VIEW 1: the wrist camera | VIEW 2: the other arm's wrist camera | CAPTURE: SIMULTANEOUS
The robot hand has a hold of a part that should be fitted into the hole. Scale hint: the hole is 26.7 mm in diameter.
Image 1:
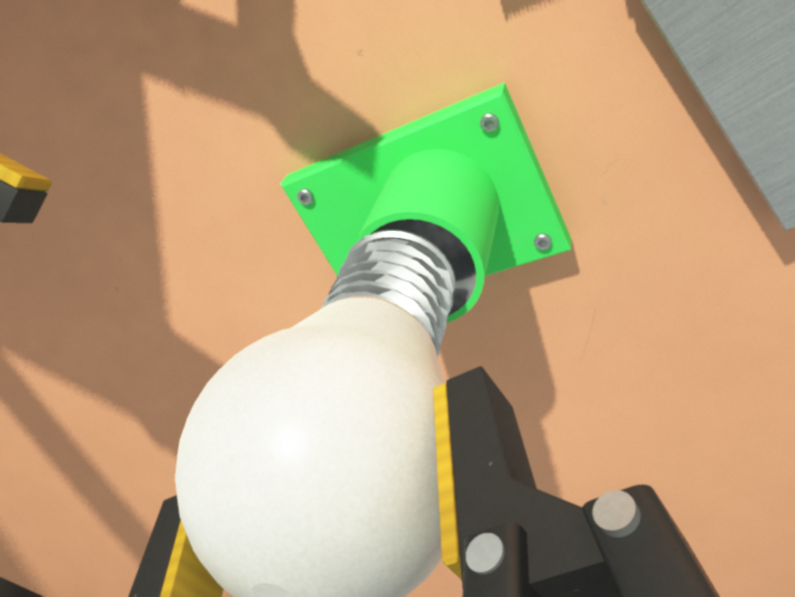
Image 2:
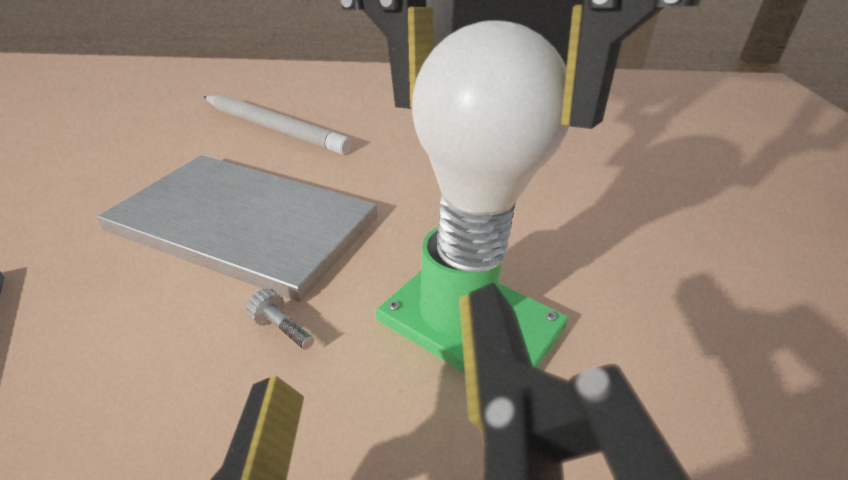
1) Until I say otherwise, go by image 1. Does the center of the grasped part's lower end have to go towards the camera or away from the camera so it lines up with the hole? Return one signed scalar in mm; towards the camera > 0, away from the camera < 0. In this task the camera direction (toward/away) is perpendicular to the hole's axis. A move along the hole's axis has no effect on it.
2.4
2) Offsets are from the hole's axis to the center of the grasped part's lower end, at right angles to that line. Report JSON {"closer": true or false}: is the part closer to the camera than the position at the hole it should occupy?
{"closer": false}
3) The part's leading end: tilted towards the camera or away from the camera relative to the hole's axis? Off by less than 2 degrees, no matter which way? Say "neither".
neither
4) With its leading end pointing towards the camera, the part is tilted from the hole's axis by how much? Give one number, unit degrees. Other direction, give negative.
1.1
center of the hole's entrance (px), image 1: [416, 272]
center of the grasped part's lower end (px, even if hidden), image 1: [400, 276]
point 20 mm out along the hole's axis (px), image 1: [396, 326]
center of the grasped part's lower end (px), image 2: [471, 250]
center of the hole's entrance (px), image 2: [462, 246]
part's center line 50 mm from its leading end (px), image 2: [488, 123]
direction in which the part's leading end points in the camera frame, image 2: [-0.05, 0.79, 0.62]
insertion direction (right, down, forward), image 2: [-0.03, 0.79, 0.62]
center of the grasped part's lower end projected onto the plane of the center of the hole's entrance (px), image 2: [470, 251]
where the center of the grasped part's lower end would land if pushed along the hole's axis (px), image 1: [401, 275]
